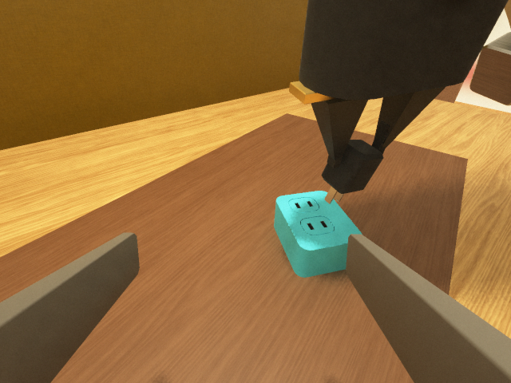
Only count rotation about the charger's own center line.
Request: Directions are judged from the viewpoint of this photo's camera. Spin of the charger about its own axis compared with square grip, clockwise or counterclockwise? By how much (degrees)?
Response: 10 degrees counterclockwise
